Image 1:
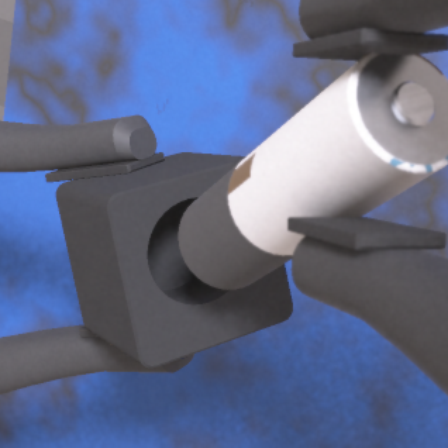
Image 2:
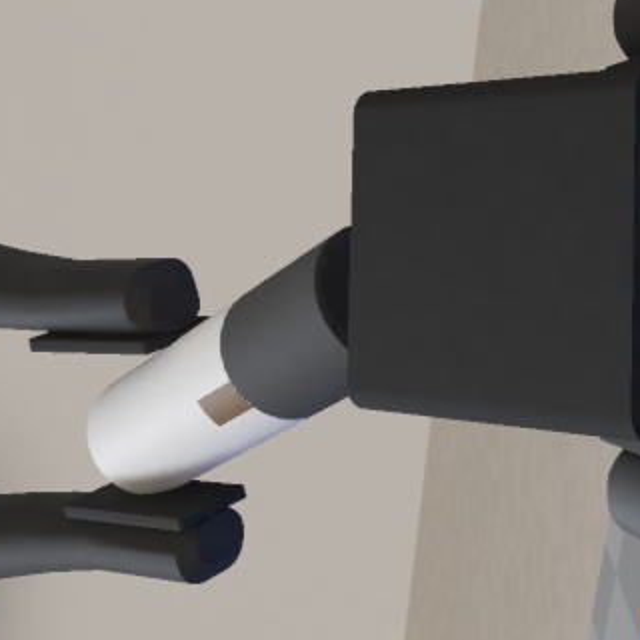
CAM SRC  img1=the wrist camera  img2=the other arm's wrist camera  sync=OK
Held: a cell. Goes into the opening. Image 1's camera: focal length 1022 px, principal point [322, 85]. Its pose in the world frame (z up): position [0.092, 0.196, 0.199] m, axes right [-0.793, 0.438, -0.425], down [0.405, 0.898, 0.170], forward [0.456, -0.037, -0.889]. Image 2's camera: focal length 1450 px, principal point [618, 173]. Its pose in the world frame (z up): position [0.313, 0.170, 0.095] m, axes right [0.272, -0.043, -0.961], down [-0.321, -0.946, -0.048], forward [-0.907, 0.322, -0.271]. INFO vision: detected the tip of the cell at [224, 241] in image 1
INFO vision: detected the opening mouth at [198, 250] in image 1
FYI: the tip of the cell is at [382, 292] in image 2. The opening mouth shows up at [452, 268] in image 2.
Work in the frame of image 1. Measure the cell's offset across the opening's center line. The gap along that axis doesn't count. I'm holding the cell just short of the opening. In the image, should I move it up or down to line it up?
down
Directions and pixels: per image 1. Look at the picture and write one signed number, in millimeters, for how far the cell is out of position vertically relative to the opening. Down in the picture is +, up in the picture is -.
-2.4 mm
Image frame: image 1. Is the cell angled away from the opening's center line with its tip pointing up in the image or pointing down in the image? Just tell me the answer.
Down
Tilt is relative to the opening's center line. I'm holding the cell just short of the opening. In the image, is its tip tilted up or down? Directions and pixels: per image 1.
Down
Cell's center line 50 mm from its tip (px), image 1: [409, 106]
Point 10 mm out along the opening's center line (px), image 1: [224, 258]
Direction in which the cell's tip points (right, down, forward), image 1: [-0.46, 0.40, 0.79]
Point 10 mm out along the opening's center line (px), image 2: [378, 266]
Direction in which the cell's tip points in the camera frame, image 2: [0.66, -0.39, -0.65]
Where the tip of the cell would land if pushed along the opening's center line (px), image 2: [456, 295]
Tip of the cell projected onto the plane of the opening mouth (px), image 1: [198, 234]
